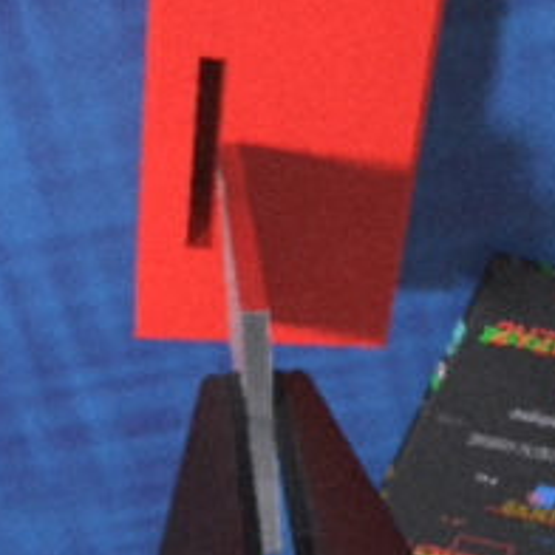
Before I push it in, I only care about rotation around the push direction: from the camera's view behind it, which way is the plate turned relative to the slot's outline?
Counterclockwise
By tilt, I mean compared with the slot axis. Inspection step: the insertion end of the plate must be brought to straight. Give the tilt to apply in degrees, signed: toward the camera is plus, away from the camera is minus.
8°
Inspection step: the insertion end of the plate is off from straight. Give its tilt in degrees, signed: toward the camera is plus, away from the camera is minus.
-8°
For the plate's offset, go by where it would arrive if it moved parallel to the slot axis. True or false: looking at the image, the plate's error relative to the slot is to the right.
True
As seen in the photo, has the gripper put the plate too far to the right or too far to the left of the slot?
It has put it too far to the right.
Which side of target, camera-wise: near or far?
Far.
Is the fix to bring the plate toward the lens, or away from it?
Toward the lens, 13 mm.
